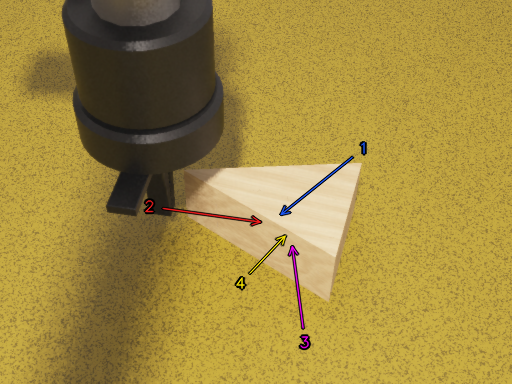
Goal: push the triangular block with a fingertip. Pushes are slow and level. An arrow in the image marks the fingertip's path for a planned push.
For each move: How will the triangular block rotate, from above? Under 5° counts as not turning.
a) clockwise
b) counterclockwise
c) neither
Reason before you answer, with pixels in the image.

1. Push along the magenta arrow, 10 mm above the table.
Center of mass: (290, 218)
Path: (303, 328) to (292, 246)
The line of the push goes through the center of mass.
The fingertip meets that side 41° from head-on, so it slides along it, and the force ends up right of the center of mass.
That turns it counterclockwise.
Answer: b
